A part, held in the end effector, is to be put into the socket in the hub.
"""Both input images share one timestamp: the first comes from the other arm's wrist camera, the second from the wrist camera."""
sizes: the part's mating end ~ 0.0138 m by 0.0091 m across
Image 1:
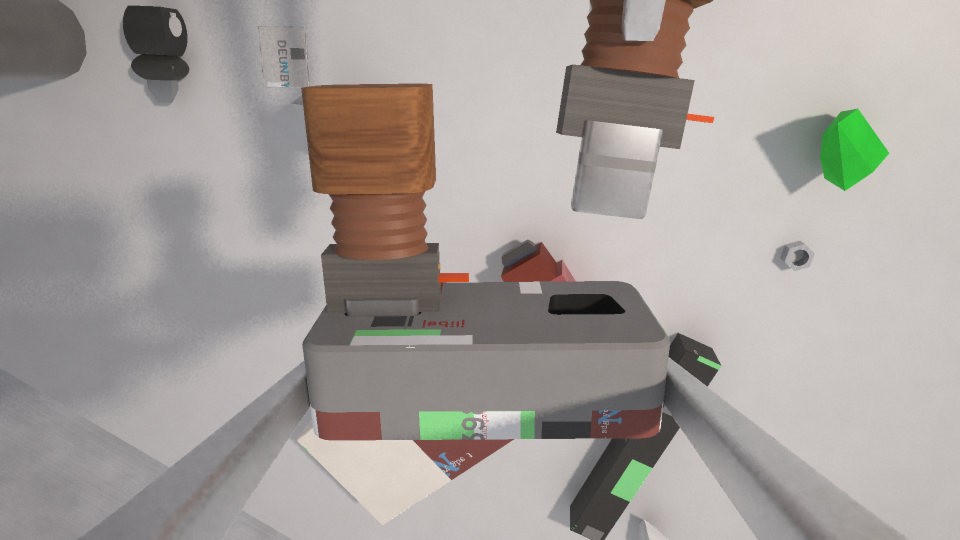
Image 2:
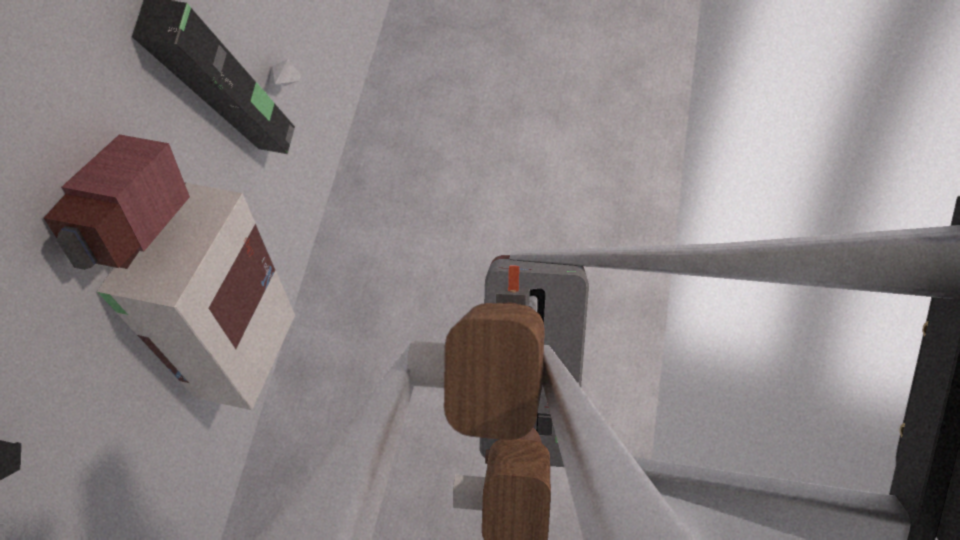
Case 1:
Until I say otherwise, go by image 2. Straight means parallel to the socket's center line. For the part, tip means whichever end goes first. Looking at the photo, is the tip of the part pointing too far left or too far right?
It's pointing too far right.
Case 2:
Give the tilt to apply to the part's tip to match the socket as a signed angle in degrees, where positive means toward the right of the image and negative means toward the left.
-4°
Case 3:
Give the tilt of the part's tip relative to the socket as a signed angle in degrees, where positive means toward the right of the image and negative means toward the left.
+4°
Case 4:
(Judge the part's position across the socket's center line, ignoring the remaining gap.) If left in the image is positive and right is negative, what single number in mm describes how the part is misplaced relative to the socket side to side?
+2 mm
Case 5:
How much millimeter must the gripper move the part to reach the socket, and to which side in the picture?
2 mm to the right
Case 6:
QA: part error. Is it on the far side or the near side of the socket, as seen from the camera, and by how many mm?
Near side, 3 mm
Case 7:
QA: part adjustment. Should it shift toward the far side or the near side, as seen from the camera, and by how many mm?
Far side, 3 mm
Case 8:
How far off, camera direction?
3 mm too close to the camera.
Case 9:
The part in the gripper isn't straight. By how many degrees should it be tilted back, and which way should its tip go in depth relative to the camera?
7°, tip toward the camera
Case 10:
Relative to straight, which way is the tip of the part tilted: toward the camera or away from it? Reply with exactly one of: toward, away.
away
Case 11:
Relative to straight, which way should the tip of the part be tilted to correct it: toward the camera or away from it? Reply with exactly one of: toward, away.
toward
